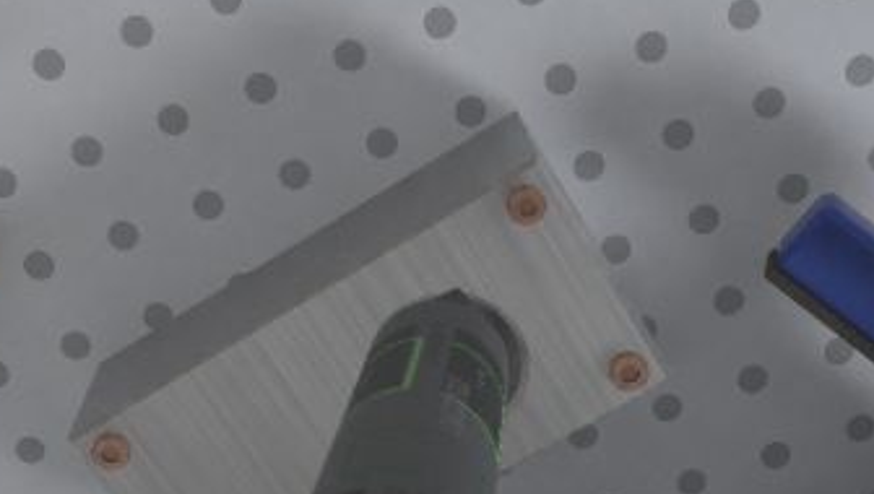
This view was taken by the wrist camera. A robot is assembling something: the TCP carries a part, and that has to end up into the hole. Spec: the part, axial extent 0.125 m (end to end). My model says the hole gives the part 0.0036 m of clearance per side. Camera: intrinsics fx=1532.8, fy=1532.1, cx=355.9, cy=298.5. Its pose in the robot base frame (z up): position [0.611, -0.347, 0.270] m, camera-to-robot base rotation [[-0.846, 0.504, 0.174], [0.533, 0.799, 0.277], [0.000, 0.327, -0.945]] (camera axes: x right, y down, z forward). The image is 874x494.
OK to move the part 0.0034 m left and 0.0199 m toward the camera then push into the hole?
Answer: No. That move goes the wrong way. Tilt the part's back end 7° right and 5° away from the camera, pivoting on its leading end. Move the part 0.0034 m left and 0.0199 m away from the camera. Then guide it straight in.

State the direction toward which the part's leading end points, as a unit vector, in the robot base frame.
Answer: [-0.08, 0.12, -0.99]

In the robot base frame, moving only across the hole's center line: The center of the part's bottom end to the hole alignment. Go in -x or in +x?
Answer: +x

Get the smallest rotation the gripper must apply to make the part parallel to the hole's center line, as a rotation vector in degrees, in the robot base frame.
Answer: [-7, -4, 0]

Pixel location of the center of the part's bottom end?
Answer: [456, 293]

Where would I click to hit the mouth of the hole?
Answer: [447, 369]

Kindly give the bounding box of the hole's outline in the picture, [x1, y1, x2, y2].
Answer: [372, 298, 522, 438]

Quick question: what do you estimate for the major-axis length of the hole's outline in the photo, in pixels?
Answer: 151

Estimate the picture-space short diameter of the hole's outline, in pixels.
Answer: 139

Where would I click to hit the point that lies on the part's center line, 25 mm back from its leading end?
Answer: [444, 342]

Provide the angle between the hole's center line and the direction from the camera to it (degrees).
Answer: 22

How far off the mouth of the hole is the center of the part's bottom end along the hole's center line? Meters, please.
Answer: 0.0204 m

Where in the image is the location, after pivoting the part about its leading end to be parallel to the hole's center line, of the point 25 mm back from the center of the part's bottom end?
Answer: [468, 354]

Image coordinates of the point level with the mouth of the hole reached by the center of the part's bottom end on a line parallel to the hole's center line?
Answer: [449, 252]
